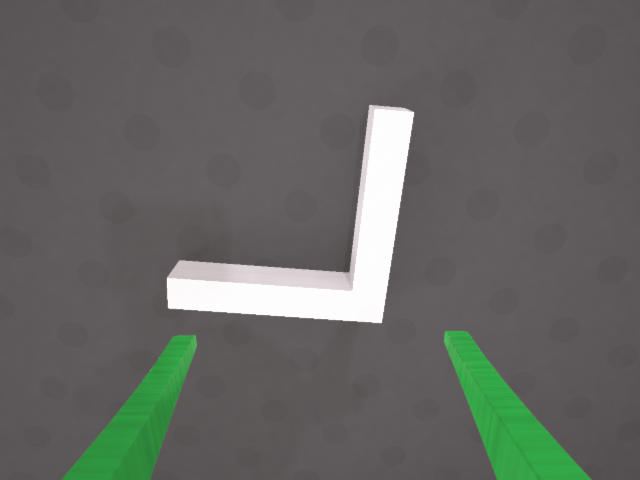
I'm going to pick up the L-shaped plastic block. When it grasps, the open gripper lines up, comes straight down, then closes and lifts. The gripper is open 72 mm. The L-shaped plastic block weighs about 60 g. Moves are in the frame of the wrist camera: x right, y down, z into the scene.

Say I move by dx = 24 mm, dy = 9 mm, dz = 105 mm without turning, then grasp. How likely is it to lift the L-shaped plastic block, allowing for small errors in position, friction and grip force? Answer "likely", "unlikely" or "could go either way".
unlikely
